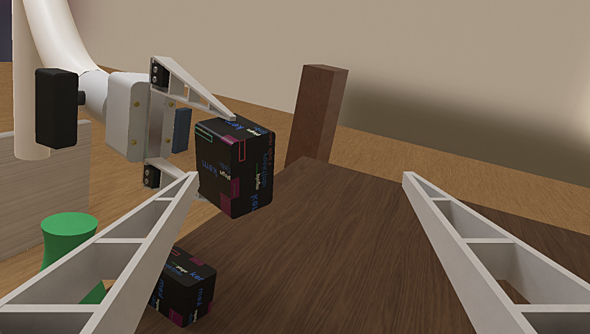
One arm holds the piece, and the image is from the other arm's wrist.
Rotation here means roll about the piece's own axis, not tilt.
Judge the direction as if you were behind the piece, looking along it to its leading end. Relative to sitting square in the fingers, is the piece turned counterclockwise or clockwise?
Clockwise
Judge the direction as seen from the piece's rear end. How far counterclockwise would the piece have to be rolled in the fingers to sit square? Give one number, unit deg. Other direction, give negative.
12
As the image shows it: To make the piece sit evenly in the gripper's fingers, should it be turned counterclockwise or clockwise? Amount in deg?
12° clockwise
